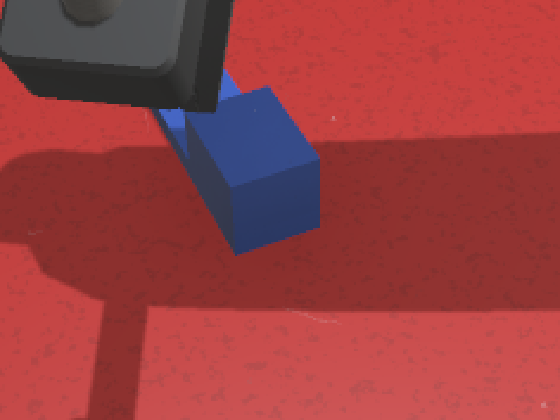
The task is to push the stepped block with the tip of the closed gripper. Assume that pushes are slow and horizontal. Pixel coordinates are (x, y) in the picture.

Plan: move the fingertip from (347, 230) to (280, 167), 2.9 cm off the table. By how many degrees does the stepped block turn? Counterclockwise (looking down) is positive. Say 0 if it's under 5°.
0
